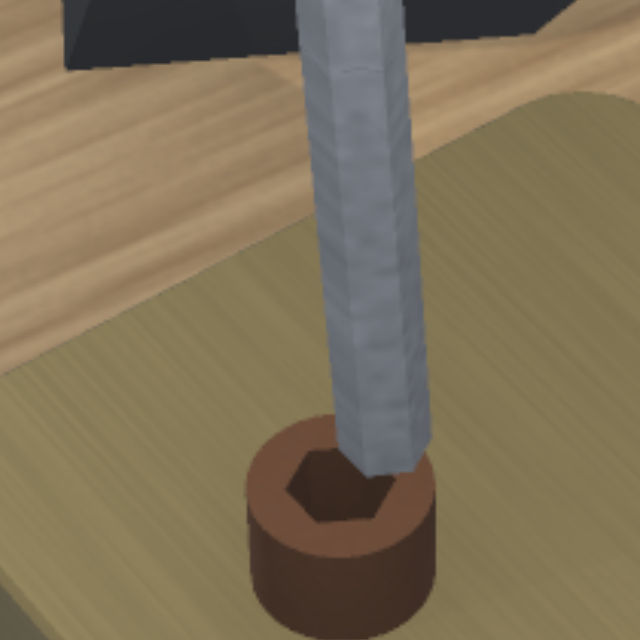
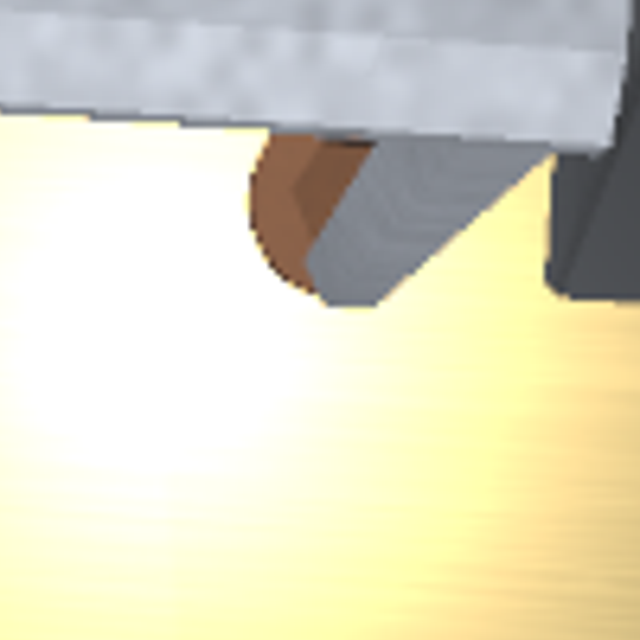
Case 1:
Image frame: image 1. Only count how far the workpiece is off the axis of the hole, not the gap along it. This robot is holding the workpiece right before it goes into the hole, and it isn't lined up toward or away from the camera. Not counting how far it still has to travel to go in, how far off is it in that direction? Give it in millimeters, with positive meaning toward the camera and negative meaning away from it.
-2.2 mm

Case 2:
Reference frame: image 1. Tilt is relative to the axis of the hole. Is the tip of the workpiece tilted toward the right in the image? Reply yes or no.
yes

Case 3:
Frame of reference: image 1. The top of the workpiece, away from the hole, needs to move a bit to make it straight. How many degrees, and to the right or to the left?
2° to the right

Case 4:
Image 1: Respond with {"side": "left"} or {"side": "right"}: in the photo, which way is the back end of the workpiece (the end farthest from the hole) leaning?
{"side": "left"}

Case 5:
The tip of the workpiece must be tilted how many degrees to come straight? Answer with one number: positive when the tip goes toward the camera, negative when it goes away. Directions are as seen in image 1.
+2°

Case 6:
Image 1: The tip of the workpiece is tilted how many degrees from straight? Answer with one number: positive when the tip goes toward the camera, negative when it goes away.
-2°

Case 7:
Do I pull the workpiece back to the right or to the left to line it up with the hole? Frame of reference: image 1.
left
